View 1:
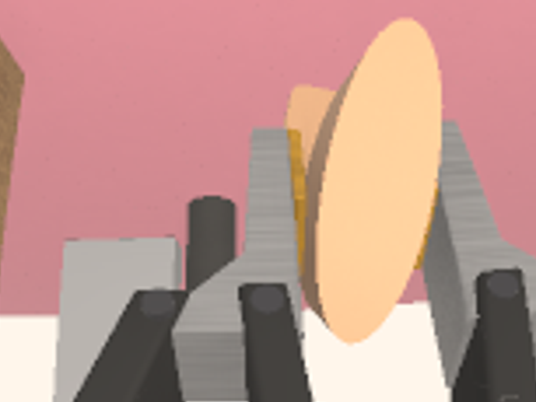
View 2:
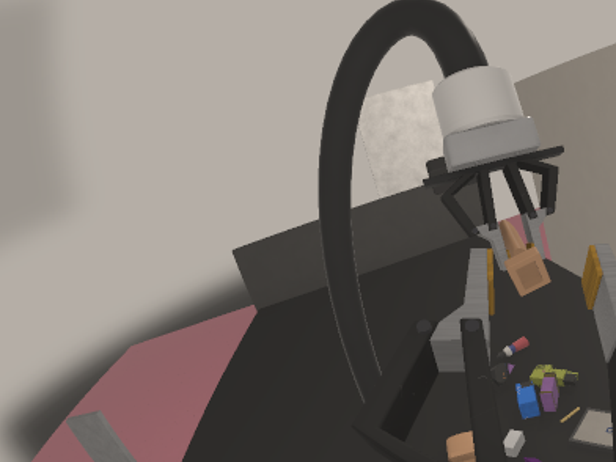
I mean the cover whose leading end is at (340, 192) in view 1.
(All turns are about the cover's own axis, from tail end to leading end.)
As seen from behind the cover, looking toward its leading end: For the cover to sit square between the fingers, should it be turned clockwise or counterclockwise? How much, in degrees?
13 degrees counterclockwise

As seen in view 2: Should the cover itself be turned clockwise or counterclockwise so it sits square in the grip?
Clockwise

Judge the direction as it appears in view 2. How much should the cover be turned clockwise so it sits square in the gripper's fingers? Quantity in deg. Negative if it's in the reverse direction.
13

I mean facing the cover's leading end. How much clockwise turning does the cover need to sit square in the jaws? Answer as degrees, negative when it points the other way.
13
